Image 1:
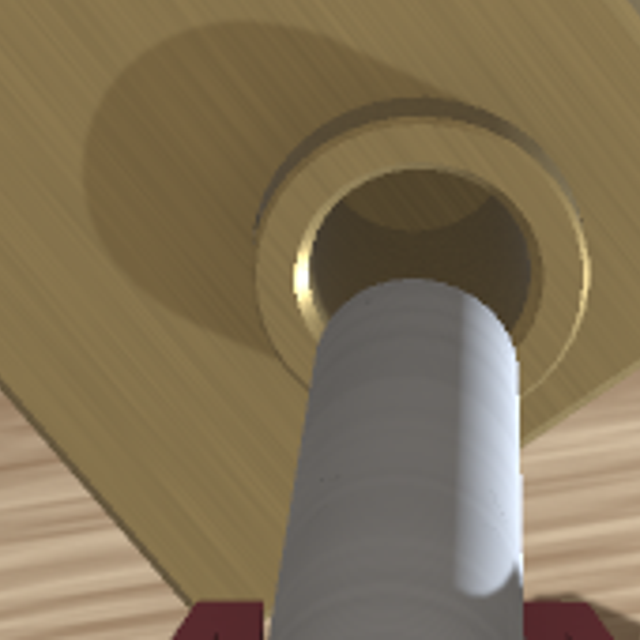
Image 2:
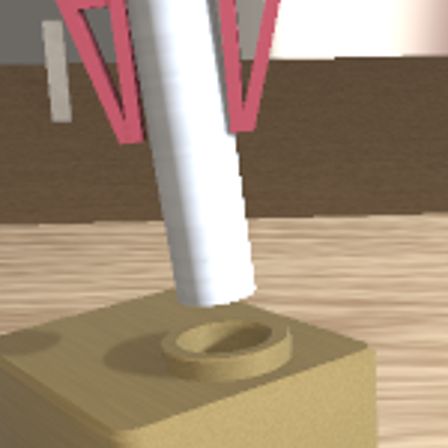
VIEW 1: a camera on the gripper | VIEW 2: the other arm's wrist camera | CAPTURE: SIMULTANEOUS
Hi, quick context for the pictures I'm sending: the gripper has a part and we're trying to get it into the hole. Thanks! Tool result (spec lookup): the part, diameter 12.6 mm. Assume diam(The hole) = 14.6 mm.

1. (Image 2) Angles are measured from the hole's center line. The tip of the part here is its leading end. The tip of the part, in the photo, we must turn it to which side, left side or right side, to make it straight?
left
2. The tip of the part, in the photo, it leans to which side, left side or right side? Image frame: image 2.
right
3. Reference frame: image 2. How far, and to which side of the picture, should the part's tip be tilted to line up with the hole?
3° to the left
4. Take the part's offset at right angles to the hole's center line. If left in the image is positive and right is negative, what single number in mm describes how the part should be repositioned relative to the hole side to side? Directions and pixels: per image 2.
-0.6 mm
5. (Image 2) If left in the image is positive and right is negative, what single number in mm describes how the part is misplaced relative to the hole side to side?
+0.6 mm
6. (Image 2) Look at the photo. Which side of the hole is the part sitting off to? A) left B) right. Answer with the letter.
A
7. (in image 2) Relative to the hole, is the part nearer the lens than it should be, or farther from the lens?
Nearer
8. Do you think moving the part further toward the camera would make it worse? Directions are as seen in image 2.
Yes
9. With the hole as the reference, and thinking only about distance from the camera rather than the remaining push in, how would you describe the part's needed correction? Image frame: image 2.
Further from the camera
